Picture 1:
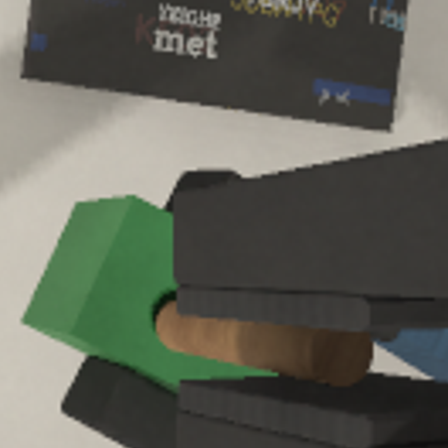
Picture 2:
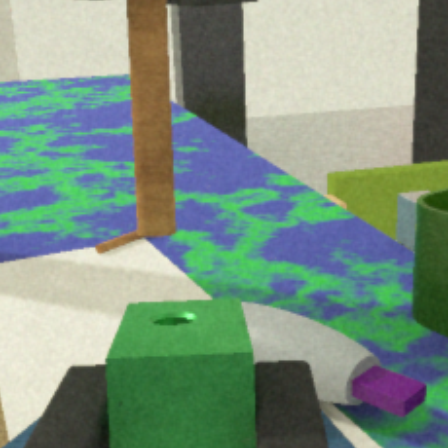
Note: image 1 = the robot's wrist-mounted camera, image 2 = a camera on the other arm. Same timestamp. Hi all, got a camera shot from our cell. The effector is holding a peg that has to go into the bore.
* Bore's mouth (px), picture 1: [178, 315]
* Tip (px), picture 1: [180, 325]
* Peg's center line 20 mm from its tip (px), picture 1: [241, 335]
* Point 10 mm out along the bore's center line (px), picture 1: [204, 319]
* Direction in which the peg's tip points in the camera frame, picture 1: [-0.24, 0.01, 0.97]
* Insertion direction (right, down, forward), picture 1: [-0.24, 0.01, 0.97]
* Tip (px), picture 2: [157, 233]
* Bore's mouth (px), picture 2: [173, 318]
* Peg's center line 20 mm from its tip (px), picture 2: [150, 89]
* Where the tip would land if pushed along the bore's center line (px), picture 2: [160, 314]
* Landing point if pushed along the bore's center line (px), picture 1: [151, 320]
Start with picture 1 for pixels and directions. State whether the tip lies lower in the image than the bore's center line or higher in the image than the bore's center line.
Lower
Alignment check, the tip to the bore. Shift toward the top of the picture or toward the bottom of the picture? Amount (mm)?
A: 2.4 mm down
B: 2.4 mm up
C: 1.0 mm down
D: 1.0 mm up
D
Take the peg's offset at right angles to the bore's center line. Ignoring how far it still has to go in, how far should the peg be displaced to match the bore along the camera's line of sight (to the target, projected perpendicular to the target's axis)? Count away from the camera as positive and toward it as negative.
+3.1 mm
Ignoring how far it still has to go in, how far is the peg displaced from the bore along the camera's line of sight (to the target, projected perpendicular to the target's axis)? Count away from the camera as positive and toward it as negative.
-3.1 mm
